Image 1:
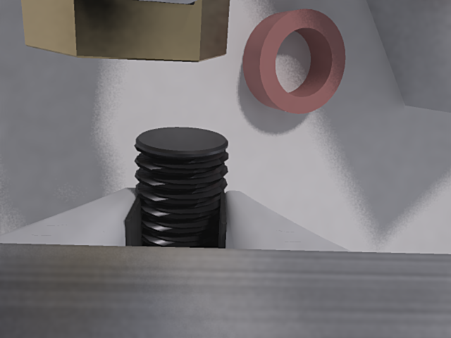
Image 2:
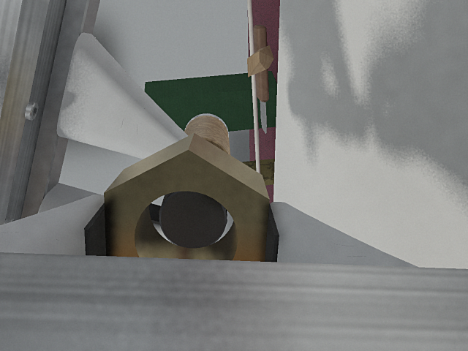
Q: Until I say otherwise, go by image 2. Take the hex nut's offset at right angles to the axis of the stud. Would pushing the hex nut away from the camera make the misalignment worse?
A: No
